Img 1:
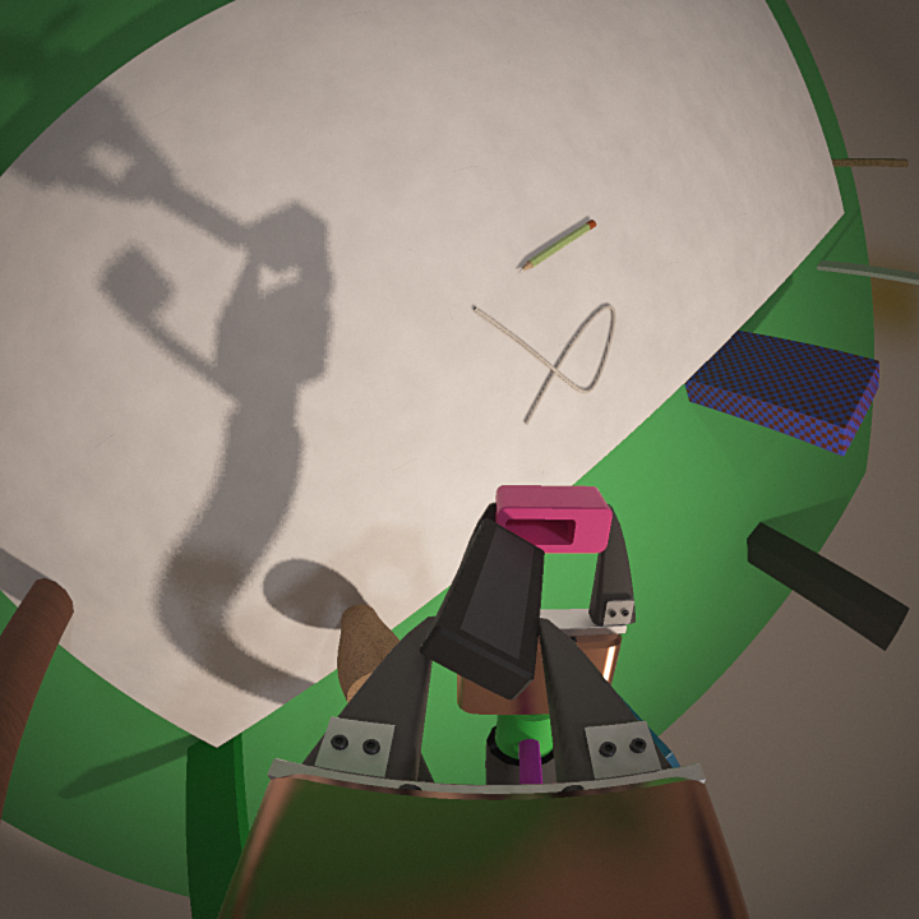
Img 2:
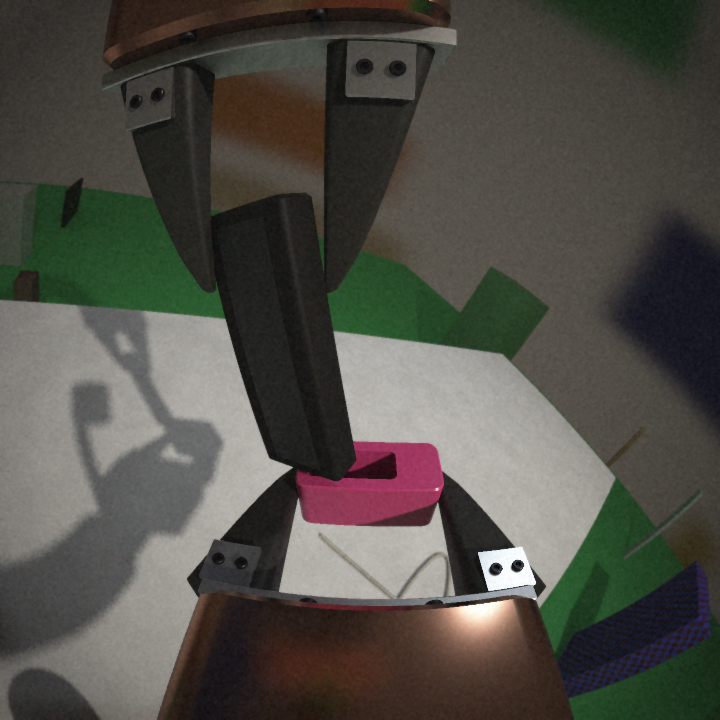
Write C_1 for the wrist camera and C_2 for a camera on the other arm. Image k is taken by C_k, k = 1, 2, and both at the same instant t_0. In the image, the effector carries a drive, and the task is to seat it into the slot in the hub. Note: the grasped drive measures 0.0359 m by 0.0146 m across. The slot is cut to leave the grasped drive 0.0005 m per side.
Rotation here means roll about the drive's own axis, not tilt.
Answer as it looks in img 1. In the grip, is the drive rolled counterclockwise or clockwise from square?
Clockwise
